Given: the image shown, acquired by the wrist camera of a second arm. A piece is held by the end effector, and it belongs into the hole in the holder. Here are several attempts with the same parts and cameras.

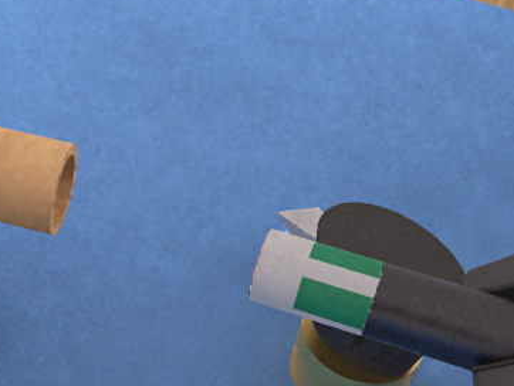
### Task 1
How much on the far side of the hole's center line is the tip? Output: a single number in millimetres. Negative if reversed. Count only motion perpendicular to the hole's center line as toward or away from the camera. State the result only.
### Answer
-7.1

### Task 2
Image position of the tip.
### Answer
x=258, y=263

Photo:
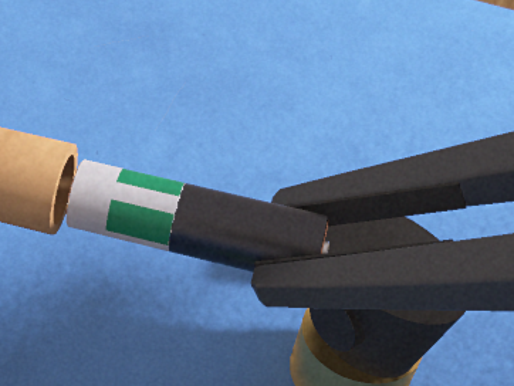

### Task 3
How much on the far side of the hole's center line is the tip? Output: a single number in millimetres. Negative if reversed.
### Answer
0.1

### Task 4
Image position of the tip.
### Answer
x=75, y=192

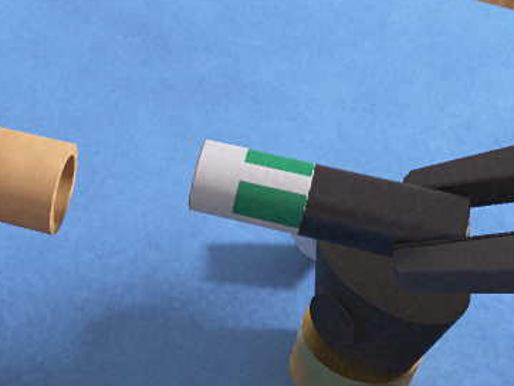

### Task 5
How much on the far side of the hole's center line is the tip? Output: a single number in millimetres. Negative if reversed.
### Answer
-2.8

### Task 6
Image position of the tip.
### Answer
x=196, y=174

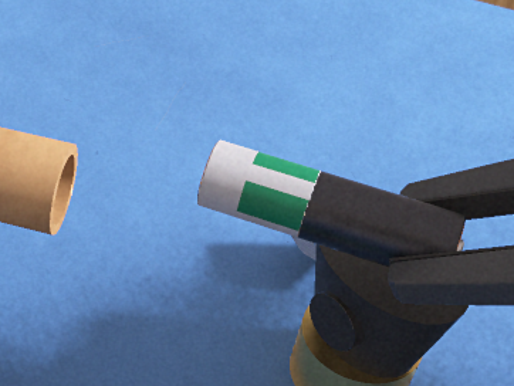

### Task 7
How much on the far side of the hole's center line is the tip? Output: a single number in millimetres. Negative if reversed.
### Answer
9.0

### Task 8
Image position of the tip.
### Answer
x=207, y=172

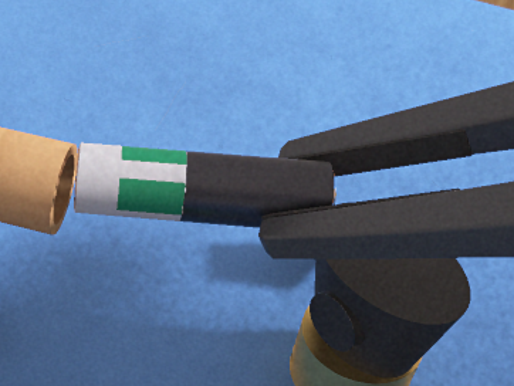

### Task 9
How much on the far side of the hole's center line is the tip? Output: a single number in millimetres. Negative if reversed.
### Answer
-3.1

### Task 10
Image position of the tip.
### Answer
x=76, y=177

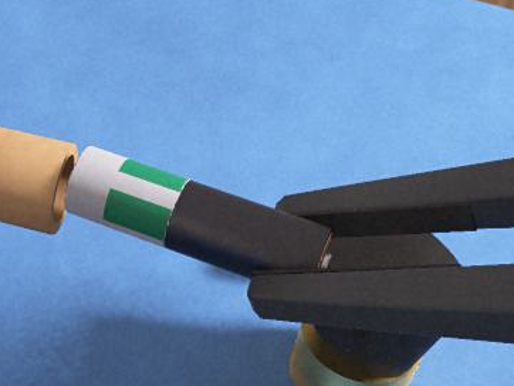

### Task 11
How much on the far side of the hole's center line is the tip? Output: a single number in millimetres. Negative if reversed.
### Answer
-4.0

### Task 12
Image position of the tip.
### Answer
x=78, y=178

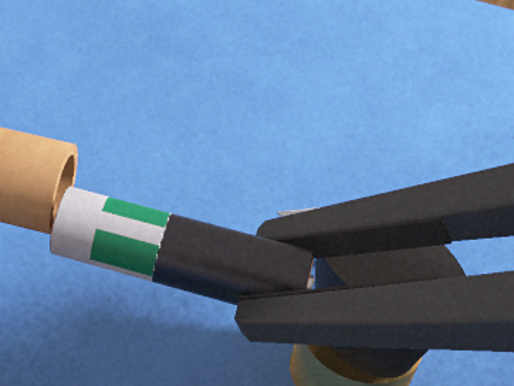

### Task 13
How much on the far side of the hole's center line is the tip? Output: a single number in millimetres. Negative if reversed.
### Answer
-2.9

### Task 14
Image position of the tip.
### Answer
x=59, y=219
